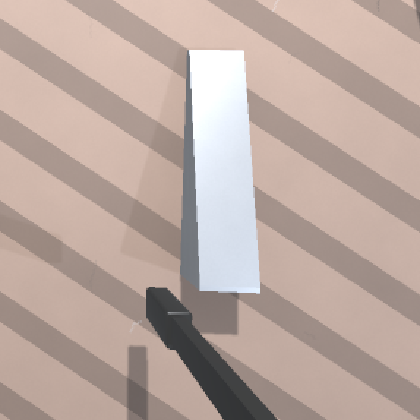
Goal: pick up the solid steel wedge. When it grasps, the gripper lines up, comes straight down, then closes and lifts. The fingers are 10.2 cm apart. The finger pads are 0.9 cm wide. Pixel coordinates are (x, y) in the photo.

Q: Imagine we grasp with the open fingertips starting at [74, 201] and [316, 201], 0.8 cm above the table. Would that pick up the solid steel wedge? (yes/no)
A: yes
